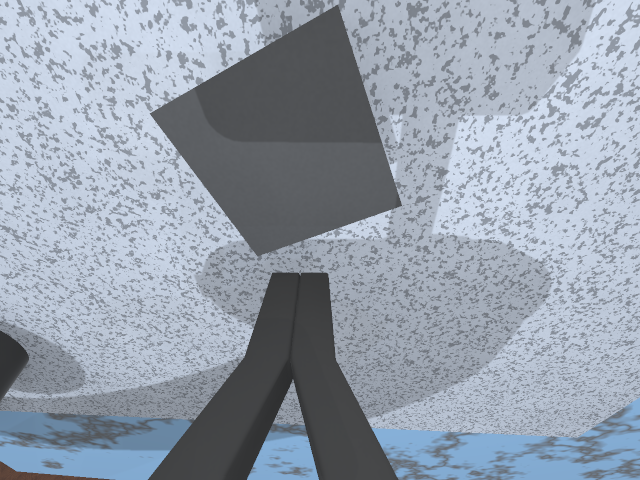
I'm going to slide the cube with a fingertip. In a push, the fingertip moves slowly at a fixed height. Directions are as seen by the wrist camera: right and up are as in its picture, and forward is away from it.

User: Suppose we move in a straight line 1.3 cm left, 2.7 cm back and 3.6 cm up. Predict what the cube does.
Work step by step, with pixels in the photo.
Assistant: The push goes from (301, 285) to (242, 158).
In the photo, it goes mostly up.
The center of mass is at (296, 135). Projected to the push's height, it's at (297, 131).
The push's line passes left of the center of mass.
Pushing up, left of the center of mass, turns it clockwise.
Answer: It slides, and turns clockwise by about 35° (seen from above).

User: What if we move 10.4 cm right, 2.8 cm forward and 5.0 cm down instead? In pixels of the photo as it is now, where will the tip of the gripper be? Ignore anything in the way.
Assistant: (538, 389)

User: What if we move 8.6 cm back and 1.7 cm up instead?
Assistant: (164, 203)

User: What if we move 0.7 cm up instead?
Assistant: (301, 266)

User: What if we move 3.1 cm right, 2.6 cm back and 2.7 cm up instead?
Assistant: (416, 195)

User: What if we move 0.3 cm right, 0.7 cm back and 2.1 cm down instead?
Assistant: (308, 355)
